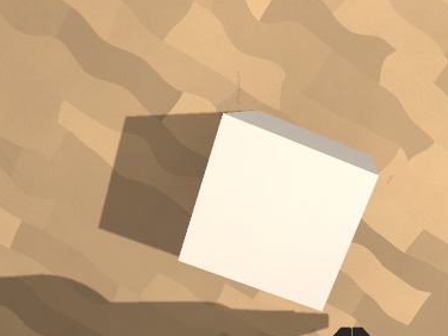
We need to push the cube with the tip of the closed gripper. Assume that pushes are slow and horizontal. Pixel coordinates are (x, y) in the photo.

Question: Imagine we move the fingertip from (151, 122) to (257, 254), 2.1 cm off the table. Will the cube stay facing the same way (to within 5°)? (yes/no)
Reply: no

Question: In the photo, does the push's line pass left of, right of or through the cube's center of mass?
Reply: Left of it

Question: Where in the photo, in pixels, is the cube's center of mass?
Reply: (287, 201)

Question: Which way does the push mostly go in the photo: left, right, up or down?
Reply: down
